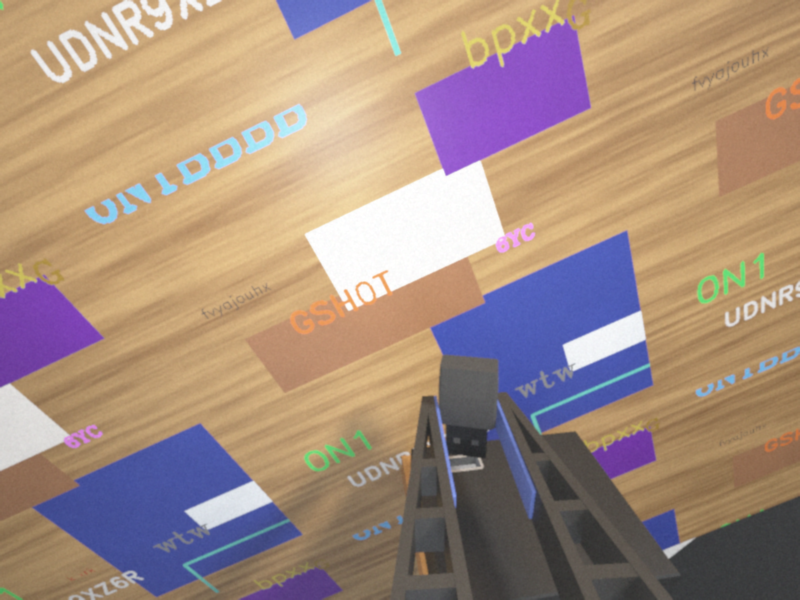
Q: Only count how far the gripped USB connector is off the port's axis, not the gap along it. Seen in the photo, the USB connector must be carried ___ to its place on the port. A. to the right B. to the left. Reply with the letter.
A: B
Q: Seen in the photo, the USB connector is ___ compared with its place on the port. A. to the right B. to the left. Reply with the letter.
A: A
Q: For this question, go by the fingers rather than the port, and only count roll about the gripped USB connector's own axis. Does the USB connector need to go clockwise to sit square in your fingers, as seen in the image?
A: No
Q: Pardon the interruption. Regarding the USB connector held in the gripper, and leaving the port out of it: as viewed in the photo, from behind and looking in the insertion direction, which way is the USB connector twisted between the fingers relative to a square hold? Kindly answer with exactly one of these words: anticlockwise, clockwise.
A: clockwise
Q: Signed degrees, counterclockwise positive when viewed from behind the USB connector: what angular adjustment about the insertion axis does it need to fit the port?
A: +20.4
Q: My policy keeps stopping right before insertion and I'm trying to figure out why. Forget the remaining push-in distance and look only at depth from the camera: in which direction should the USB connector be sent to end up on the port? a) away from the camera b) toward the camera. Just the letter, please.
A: a
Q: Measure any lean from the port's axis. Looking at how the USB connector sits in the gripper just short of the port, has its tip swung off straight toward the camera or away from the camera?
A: Its tip has swung 2.0° toward the camera.
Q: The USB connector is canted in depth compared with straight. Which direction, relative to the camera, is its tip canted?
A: Toward the camera
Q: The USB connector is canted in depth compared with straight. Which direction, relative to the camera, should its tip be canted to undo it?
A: Away from the camera
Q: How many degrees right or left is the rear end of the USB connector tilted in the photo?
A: 2.2° left.
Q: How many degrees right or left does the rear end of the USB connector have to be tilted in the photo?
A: 2.2° right.
